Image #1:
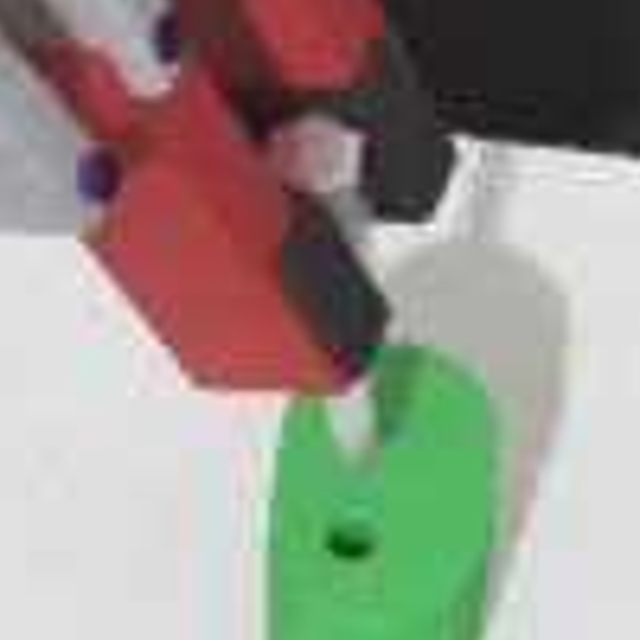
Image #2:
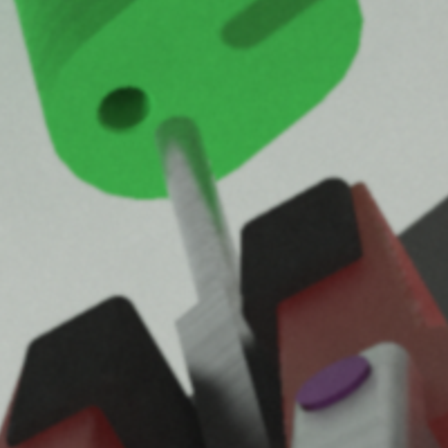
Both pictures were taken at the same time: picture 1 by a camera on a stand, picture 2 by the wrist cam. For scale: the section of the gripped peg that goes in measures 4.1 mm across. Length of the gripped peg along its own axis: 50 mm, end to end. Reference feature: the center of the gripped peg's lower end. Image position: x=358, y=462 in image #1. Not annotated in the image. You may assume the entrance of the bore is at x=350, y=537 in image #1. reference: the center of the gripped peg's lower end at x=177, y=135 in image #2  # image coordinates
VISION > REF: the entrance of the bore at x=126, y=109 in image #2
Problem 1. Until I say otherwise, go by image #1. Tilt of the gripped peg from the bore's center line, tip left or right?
Right
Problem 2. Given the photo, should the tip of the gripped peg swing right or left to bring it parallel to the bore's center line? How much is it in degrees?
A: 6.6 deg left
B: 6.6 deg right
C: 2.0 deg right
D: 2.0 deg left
A
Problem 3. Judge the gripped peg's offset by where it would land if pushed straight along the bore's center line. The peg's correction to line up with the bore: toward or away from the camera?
Toward
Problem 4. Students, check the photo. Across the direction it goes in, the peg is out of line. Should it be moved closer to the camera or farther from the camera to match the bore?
Closer
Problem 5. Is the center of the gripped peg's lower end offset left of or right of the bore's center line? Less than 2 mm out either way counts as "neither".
neither
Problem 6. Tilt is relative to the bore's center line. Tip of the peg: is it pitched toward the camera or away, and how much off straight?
Toward, 2.7°
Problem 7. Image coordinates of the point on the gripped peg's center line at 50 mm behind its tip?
x=310, y=153
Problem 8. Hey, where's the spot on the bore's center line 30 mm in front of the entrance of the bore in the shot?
x=358, y=376
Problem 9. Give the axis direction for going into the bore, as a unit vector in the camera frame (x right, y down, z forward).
[-0.04, 0.48, 0.87]
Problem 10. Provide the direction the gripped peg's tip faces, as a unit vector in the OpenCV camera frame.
[0.07, 0.53, 0.85]
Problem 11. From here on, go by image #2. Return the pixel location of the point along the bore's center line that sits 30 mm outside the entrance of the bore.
x=196, y=341
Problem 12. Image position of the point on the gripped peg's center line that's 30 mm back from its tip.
x=238, y=347
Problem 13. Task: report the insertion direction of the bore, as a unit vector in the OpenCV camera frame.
[-0.19, -0.54, 0.82]
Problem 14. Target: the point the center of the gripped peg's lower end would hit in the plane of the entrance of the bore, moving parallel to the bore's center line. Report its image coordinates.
x=159, y=82
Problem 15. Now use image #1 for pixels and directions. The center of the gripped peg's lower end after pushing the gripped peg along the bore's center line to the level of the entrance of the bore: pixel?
x=356, y=501
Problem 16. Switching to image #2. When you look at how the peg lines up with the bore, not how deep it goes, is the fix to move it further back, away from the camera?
Yes
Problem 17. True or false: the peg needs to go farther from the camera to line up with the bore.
True
